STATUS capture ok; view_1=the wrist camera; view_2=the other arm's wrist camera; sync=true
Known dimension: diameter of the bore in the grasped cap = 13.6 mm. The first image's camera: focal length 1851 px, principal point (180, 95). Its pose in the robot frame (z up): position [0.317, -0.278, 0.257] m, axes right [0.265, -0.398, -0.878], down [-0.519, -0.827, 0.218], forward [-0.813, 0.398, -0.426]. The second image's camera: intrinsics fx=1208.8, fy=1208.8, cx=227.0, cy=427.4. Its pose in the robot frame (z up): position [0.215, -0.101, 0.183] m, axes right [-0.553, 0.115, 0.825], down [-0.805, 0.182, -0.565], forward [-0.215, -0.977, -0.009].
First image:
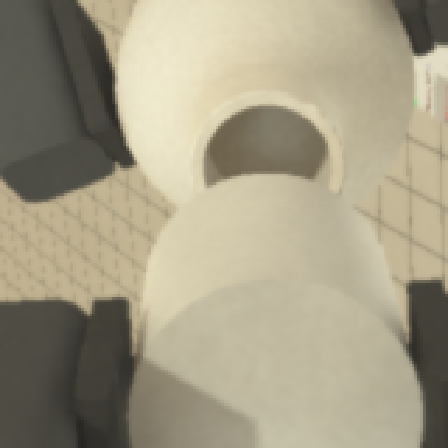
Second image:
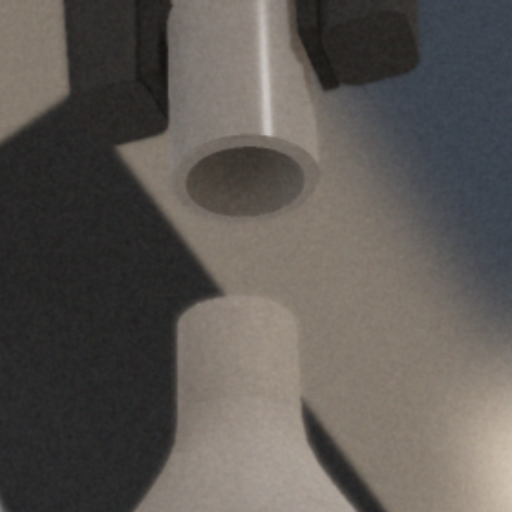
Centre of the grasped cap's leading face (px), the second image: (245, 183)

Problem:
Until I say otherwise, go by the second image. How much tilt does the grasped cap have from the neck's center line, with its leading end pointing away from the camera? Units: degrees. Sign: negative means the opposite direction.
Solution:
-1
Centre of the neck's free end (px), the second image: (236, 323)
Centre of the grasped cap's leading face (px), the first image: (267, 289)
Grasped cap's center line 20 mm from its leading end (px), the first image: (274, 400)
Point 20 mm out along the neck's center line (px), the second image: (232, 164)
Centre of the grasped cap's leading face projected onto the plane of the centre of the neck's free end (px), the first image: (265, 211)
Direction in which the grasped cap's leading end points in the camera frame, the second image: [0.03, 0.92, -0.40]

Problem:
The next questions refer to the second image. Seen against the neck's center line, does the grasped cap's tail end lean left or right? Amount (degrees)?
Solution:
Left, 1 degree

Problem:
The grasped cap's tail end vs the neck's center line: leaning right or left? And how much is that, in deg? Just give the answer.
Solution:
Left, 1 degree

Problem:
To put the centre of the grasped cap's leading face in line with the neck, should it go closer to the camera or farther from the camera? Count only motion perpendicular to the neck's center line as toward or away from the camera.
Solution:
Closer

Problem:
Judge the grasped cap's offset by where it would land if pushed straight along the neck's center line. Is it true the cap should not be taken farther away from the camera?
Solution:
Yes
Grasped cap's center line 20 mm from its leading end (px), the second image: (238, 44)
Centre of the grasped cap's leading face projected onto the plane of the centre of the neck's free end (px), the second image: (250, 337)
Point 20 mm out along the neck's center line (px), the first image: (269, 241)
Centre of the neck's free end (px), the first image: (267, 167)
